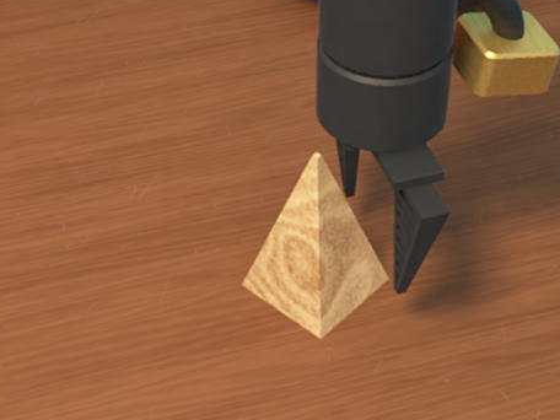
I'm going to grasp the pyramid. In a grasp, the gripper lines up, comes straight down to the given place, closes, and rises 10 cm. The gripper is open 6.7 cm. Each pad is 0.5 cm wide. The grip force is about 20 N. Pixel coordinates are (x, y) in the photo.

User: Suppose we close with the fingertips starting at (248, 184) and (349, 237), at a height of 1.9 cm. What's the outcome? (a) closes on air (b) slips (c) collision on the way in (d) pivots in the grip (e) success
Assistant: c
